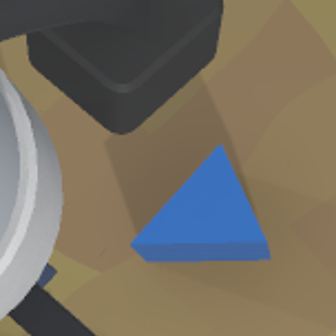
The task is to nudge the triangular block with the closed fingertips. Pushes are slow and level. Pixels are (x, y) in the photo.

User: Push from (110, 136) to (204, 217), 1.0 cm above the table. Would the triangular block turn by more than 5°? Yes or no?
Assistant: No
